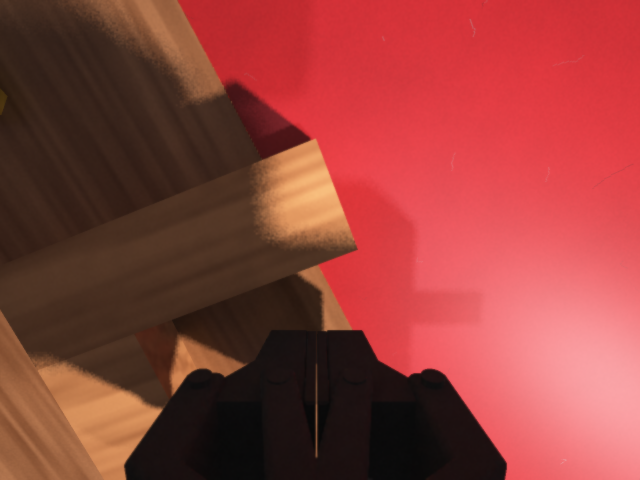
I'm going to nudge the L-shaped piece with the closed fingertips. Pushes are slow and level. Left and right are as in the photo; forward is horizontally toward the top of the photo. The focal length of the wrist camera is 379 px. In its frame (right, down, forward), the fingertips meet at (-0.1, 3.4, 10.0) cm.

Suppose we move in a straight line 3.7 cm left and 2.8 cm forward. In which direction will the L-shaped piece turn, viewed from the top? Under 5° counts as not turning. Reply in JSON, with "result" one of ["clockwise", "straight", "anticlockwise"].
{"result": "anticlockwise"}

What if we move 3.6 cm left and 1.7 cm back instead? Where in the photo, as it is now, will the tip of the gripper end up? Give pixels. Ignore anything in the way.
(184, 425)
